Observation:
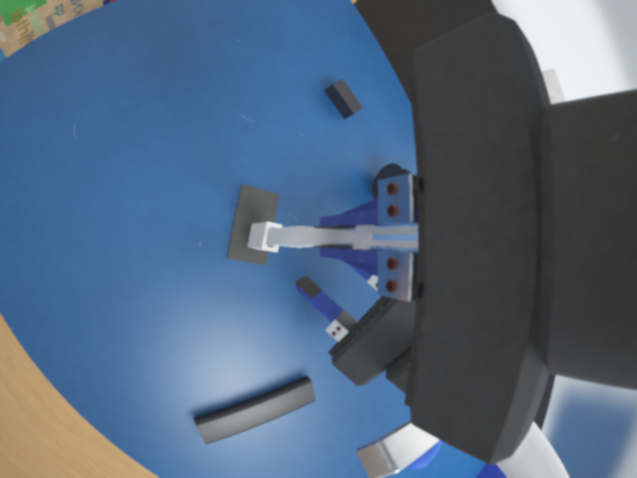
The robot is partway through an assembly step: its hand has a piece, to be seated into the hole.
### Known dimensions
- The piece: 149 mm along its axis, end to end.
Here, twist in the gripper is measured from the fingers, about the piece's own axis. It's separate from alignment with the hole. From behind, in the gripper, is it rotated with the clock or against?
with

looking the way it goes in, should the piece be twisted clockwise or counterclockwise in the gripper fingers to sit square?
counterclockwise

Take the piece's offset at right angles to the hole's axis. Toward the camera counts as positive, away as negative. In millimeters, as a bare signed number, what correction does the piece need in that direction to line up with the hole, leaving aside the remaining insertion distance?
-5

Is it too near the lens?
Yes

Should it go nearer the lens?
No
